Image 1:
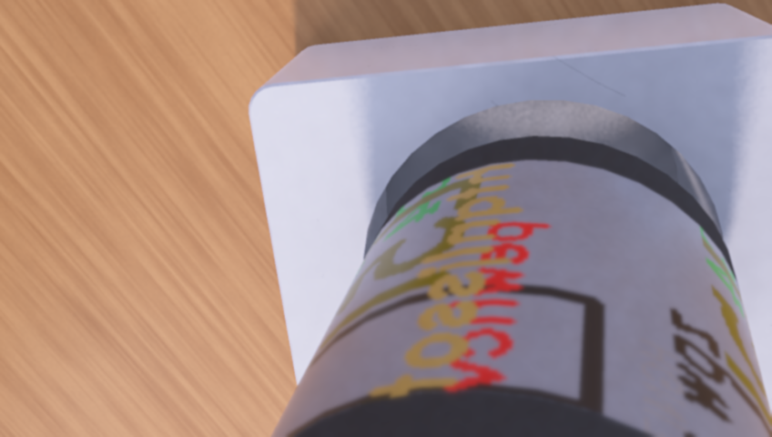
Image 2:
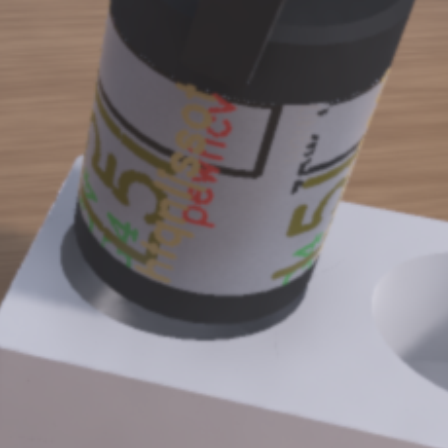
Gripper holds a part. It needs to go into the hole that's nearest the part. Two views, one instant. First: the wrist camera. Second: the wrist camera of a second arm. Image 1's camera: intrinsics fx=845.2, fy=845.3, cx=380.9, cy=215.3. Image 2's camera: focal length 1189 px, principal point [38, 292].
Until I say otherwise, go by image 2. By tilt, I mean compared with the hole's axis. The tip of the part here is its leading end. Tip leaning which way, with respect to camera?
Away from the camera.
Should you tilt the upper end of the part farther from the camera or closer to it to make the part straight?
farther
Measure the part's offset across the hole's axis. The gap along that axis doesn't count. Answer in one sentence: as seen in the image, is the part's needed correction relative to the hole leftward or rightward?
Its needed correction is leftward.
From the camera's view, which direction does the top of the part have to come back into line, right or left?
Left
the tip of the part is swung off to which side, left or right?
left
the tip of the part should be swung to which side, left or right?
right
